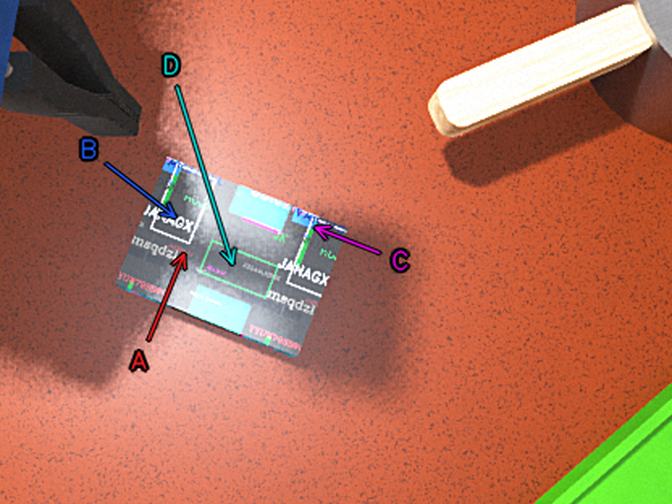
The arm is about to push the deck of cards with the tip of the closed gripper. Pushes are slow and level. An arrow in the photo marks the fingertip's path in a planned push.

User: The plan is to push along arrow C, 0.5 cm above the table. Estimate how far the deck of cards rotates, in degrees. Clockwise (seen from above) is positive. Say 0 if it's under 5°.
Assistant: -18
